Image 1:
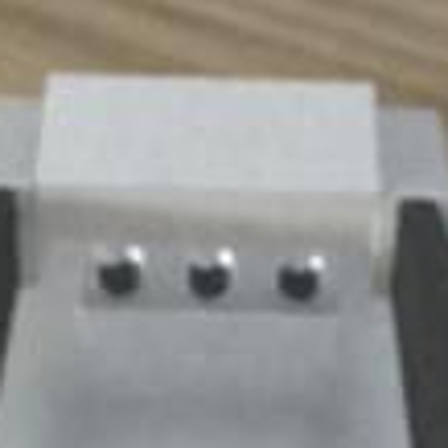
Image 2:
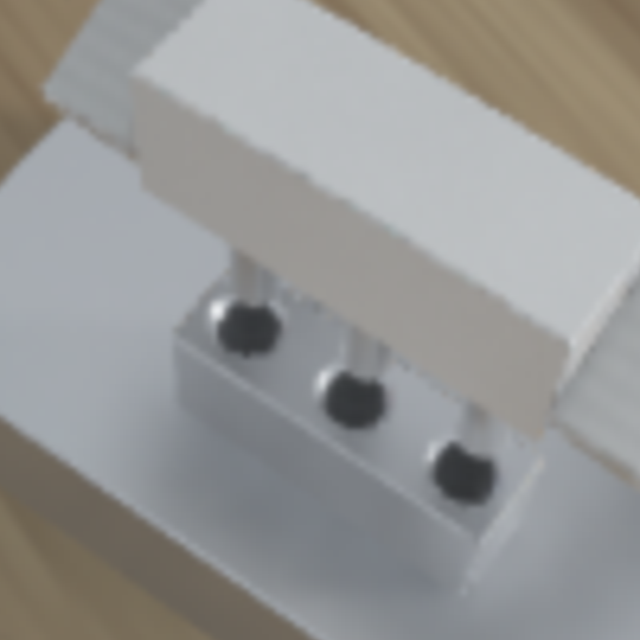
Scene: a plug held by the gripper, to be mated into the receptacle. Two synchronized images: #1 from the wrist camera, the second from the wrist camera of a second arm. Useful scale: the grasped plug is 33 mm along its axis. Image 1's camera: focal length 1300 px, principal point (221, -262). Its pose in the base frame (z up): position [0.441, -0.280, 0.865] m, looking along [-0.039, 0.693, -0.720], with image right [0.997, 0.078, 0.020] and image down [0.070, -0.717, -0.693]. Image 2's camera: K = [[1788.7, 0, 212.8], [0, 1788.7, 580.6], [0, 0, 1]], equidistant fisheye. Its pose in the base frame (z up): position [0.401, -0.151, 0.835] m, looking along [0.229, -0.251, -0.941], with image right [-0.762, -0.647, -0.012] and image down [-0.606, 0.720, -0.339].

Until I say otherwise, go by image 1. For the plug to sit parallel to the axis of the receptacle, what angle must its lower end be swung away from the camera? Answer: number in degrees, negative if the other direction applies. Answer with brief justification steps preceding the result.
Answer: If it were straight, the plug would be seen about 22° from end-on
It's seen about 22° from end-on
Its top leans 22 - 22 = 0°
Answer: 0
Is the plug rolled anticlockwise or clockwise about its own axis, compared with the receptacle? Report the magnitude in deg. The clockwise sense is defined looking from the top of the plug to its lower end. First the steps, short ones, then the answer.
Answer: Across its lower end, its midline runs from (95, 246) to (315, 252)
Matched to the receptacle, that would run from (95, 246) to (315, 252)
So it's rolled about 0°
Answer: 0 deg
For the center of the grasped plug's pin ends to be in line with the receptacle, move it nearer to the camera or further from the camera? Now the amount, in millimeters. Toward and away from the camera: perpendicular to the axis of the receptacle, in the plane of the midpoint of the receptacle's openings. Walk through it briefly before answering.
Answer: Image 1: lower end at (205, 249), receptacle at (208, 275)
Image 2: lower end at (367, 355), receptacle at (355, 395)
Let g be the gap along the axis, d the offset away from image 1's camera, and s the offset to the right in image 1
s ≈ -0.6 mm
In image 1 it looks 3.0 mm out along the axis: 0.36 g + 0.93 d = 3.0
In image 2 it looks 3.5 mm out along the axis: 0.44 g - 0.79 d + 0.43 s = 3.5
Solving: g = 8.5 mm, d = 0.0 mm
Answer: 0.0 mm
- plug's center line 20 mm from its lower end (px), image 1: (207, 181)
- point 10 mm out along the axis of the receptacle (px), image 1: (209, 244)
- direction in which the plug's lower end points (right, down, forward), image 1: [-0.02, 0.69, 0.72]
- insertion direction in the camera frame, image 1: [-0.02, 0.69, 0.72]
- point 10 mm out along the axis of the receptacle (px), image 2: (362, 344)
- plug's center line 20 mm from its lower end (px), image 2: (384, 235)
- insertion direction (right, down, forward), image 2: [0.01, 0.34, 0.94]
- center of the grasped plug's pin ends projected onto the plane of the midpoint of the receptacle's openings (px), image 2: (361, 398)
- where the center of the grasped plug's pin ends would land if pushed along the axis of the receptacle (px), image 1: (204, 275)
